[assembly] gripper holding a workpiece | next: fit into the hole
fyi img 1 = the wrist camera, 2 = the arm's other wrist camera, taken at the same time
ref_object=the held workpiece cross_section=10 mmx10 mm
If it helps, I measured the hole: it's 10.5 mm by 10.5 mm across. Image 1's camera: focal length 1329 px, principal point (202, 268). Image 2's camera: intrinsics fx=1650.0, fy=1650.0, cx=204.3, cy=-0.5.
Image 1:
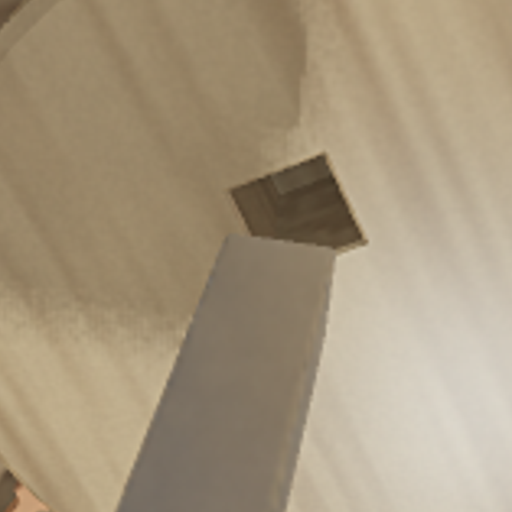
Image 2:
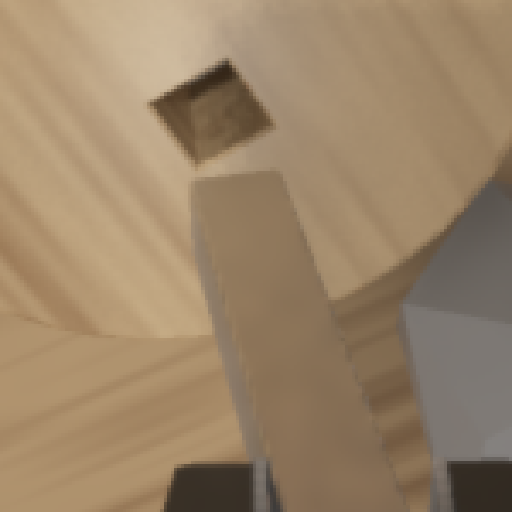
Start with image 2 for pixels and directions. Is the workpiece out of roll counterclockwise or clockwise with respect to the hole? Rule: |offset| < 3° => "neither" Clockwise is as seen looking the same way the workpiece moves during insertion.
Clockwise
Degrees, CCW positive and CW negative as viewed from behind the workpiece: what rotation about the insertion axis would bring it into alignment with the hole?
29°
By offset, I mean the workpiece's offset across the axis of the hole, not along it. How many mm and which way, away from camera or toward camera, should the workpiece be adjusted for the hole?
1.6 mm toward the camera.
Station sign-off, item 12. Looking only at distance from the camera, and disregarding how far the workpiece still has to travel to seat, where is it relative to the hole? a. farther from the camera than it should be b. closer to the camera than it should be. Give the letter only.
a
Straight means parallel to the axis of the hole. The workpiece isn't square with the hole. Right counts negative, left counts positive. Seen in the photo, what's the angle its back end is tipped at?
-6°
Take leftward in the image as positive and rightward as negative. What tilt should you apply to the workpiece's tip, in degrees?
-6°
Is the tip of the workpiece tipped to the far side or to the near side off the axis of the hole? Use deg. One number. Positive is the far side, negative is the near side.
0
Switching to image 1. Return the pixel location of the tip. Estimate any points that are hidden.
(275, 288)
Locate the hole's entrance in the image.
(296, 217)
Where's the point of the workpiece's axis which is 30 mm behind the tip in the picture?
(212, 493)
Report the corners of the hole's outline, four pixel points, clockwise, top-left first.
(228, 192), (323, 155), (363, 241), (270, 275)
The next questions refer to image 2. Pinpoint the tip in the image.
(236, 213)
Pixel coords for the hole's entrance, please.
(212, 115)
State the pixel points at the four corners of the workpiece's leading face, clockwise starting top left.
(188, 180), (281, 168), (283, 246), (193, 258)
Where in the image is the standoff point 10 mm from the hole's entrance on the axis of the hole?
(218, 162)
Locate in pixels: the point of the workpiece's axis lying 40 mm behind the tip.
(319, 470)
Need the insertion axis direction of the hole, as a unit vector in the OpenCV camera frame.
[-0.06, -0.46, 0.89]
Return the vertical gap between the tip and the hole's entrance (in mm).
18.0 mm
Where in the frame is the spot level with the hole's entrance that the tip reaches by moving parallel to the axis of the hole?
(224, 125)
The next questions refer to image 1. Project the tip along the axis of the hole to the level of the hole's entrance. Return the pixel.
(284, 202)
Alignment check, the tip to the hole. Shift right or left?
Right
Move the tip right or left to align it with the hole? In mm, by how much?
Right, 1.3 mm
